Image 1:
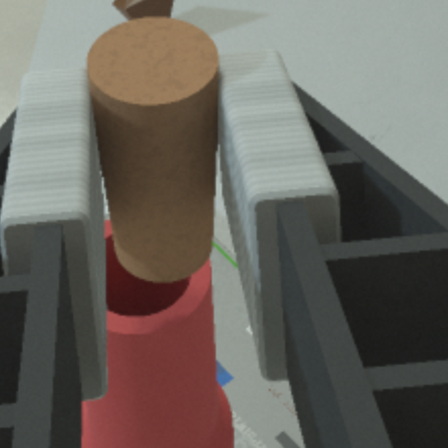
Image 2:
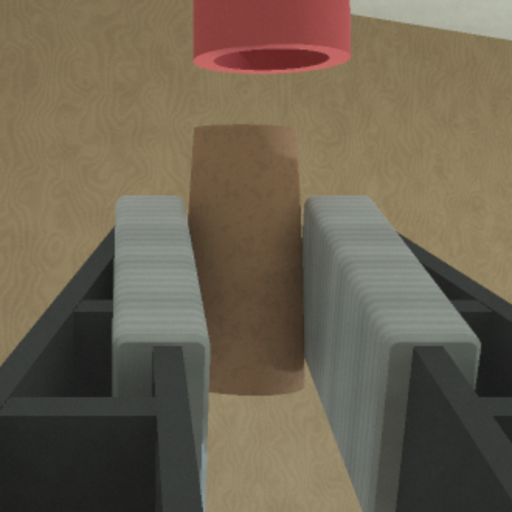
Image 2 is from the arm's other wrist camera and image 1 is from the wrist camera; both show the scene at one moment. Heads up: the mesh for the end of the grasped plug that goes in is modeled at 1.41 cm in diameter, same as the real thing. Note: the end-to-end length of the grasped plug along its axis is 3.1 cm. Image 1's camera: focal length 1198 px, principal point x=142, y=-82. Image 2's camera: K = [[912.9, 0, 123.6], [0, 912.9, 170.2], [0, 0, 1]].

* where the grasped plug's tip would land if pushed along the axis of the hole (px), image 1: x=167, y=286
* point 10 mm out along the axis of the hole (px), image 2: x=271, y=139
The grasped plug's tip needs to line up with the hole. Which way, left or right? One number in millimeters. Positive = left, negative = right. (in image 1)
+3.7
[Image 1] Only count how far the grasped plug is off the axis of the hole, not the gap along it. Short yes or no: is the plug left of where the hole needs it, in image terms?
No
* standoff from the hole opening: 9.0 mm
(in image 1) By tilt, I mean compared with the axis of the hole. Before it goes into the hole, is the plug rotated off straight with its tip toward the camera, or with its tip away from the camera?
It's rotated with its tip toward the camera.
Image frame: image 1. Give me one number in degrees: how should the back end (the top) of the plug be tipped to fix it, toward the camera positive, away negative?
+2°
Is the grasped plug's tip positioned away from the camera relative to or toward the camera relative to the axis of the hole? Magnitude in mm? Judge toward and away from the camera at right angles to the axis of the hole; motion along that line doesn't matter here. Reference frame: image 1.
toward, 3.1 mm
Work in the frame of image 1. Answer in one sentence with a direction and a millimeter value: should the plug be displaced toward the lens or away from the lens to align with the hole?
It should be displaced 3.1 mm away from the lens.
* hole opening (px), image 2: x=271, y=60
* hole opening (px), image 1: x=138, y=270
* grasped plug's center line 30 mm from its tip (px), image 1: x=152, y=63
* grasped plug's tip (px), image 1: x=163, y=242
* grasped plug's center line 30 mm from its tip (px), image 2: x=242, y=377
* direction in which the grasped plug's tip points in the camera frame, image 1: [0.05, 0.83, 0.56]
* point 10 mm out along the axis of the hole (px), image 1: x=132, y=221
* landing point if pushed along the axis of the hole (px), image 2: x=244, y=55
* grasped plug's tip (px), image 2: x=245, y=128
